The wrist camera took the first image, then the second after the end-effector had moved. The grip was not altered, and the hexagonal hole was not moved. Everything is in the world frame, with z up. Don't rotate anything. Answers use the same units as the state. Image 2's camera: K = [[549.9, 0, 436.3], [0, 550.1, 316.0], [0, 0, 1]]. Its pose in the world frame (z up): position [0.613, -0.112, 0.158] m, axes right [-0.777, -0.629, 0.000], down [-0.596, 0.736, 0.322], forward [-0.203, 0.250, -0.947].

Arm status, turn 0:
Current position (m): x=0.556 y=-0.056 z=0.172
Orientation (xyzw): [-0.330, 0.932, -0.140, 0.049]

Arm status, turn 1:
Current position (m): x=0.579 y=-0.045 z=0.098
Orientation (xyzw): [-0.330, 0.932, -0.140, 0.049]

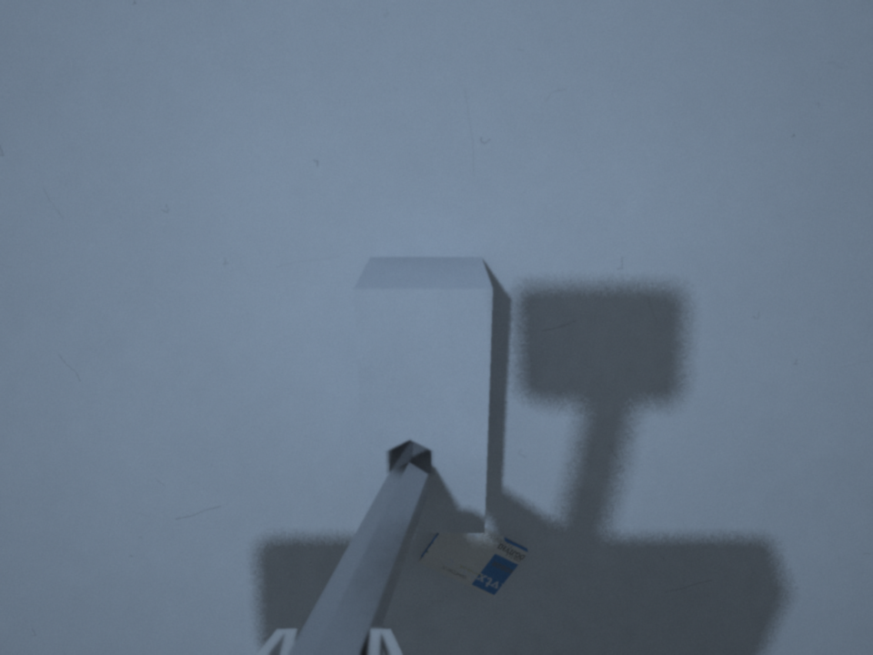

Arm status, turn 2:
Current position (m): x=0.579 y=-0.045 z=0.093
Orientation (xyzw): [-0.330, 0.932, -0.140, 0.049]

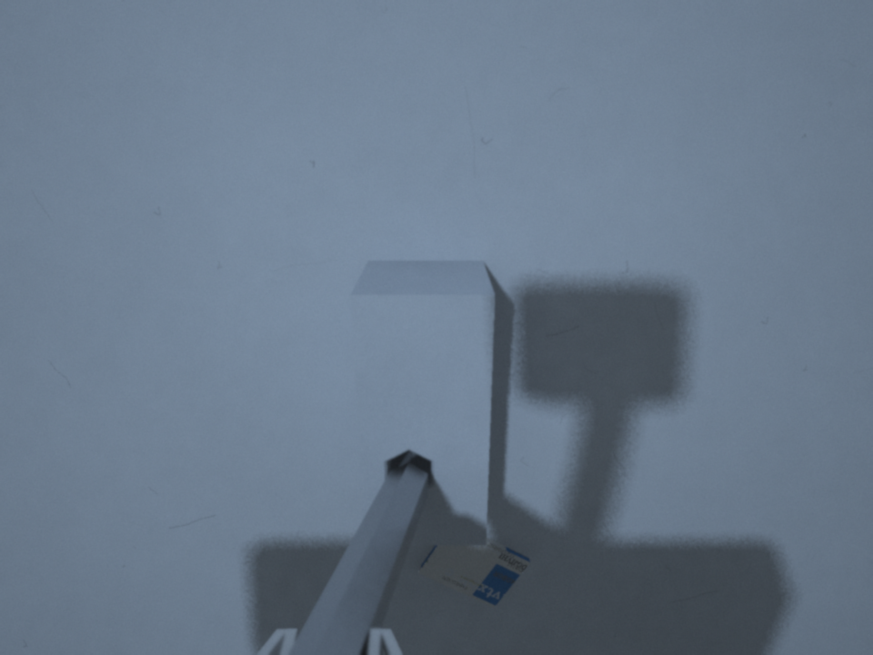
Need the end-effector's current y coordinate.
-0.045
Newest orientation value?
[-0.330, 0.932, -0.140, 0.049]
